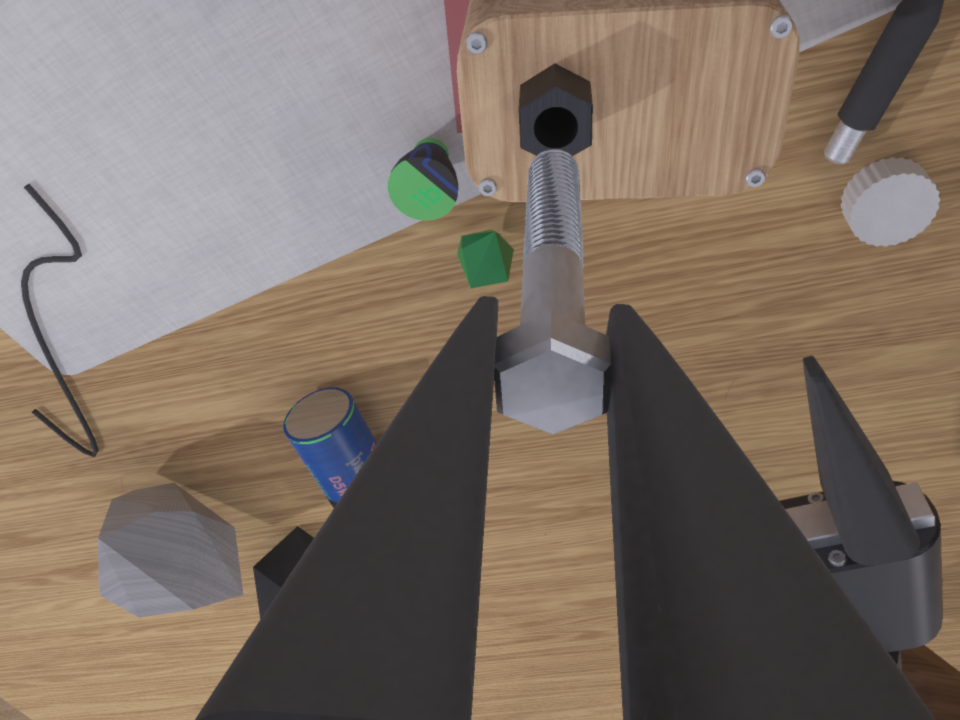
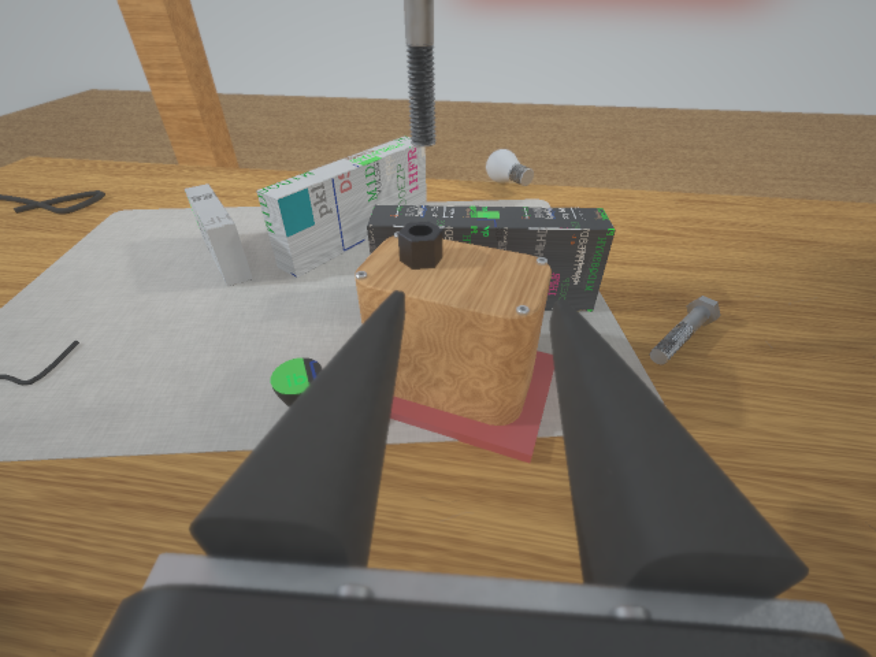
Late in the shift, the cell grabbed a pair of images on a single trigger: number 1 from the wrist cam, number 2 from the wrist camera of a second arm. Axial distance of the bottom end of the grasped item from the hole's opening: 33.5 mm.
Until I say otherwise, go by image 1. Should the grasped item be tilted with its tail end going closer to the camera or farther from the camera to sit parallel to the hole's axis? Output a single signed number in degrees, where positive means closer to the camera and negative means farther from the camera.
0

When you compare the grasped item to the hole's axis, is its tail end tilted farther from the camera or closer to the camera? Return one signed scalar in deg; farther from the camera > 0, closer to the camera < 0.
0

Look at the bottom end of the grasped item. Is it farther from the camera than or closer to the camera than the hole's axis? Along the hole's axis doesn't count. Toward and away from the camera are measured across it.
closer

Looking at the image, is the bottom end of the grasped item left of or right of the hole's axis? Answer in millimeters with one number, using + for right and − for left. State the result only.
-0.6
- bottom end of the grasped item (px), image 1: (553, 171)
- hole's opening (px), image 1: (555, 128)
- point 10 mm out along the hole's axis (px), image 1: (556, 148)
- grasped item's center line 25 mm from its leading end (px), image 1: (553, 242)
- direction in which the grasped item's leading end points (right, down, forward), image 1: [0.07, -0.66, 0.75]
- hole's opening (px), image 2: (420, 230)
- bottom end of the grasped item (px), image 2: (423, 143)
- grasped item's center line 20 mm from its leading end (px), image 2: (421, 85)
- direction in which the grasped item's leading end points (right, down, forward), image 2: [0.01, 0.77, 0.64]
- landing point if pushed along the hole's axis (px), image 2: (425, 223)
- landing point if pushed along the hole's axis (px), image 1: (552, 99)

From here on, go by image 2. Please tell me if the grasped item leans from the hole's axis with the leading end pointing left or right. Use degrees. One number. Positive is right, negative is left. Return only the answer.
0
